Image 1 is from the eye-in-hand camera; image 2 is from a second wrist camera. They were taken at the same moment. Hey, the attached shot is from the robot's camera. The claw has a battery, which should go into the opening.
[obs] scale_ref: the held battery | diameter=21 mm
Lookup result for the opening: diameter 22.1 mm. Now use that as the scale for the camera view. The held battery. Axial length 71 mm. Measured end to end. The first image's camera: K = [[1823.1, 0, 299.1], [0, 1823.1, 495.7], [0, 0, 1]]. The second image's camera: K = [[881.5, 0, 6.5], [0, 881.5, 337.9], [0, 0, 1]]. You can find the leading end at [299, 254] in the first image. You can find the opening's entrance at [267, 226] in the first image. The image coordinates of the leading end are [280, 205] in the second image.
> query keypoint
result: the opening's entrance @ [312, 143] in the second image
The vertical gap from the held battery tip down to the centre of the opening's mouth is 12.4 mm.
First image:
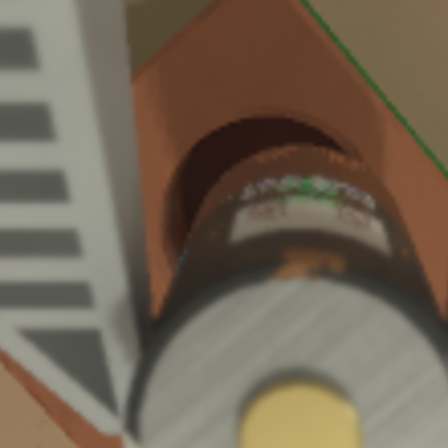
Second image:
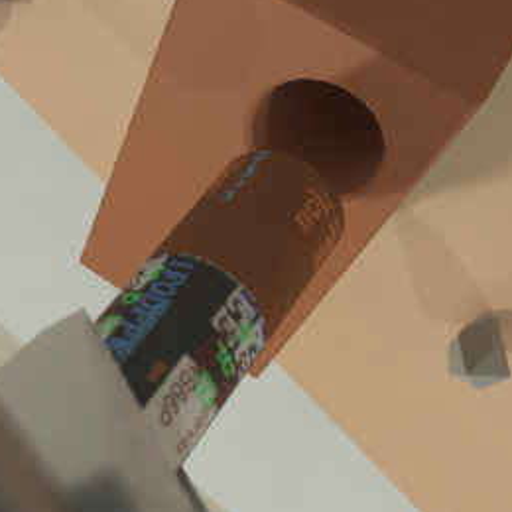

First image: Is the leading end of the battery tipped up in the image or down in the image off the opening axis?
up
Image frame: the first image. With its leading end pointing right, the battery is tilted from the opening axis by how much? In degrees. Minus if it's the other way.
0
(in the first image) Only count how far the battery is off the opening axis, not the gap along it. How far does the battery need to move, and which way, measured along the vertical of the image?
1.4 mm toward the top
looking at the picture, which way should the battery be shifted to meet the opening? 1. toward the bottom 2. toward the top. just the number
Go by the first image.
2
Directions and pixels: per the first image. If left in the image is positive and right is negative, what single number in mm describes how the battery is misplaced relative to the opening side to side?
-3.3 mm
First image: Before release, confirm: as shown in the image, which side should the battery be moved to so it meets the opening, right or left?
Left
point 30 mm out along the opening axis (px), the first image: [262, 262]
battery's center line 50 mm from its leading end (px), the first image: [299, 365]
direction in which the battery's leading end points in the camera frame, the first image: [0.00, -0.28, 0.96]
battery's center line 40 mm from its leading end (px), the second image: [148, 375]
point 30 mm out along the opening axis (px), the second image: [229, 256]
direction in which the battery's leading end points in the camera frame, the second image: [0.60, -0.65, 0.46]
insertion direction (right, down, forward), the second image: [0.57, -0.66, 0.49]
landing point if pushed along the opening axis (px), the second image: [312, 161]
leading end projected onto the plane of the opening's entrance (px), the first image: [299, 240]
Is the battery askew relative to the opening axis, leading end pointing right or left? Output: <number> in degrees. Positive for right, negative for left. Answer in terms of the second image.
1
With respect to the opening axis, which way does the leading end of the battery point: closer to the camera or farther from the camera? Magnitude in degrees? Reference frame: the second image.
closer, 1 degree
